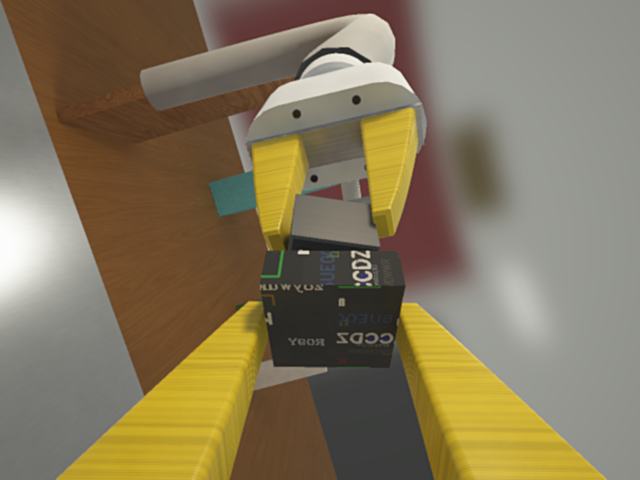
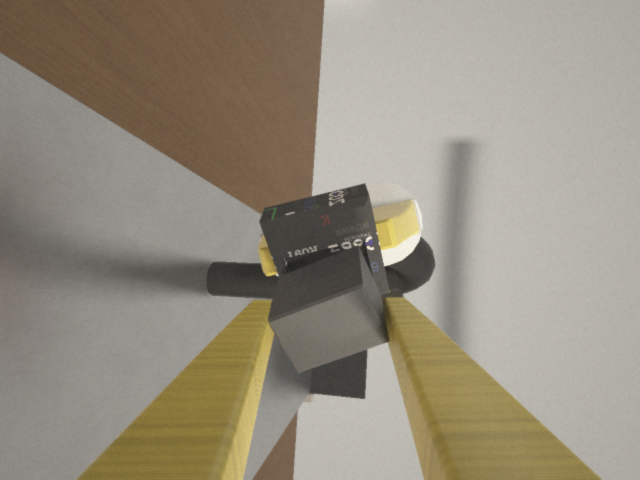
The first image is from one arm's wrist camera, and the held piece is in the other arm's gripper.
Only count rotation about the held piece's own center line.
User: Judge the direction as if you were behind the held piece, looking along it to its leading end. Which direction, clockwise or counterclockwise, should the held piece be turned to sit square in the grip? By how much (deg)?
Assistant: 23° clockwise
